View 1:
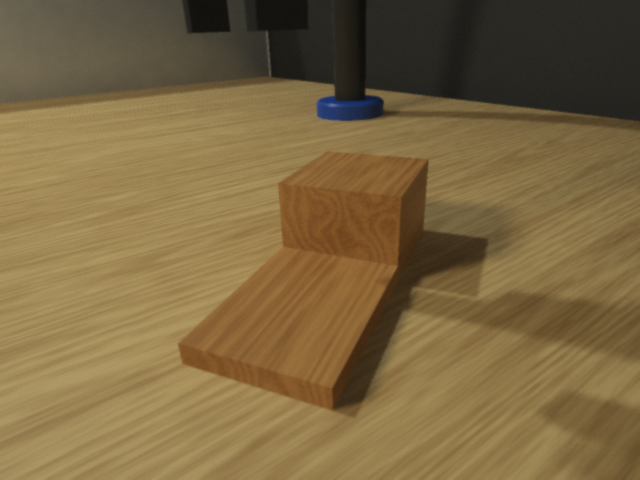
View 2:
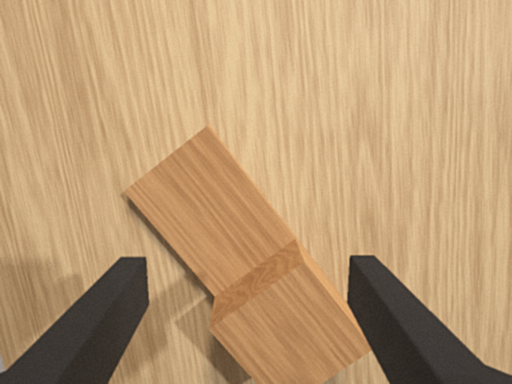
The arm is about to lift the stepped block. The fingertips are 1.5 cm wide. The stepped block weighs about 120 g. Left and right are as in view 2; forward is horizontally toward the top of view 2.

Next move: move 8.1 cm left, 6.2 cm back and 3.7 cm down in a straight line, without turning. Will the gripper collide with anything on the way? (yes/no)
no
